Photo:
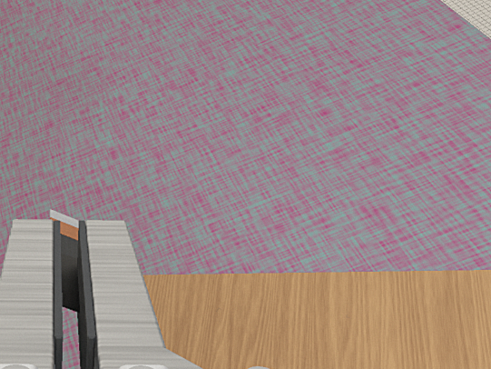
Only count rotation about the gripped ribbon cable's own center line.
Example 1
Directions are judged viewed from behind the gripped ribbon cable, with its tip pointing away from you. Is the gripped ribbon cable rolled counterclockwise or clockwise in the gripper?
clockwise

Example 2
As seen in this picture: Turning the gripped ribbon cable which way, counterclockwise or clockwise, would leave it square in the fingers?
counterclockwise

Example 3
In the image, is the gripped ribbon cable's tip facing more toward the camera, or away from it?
away

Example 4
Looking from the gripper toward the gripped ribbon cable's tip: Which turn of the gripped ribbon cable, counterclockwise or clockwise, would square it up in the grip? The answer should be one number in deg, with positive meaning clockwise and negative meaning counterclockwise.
-23
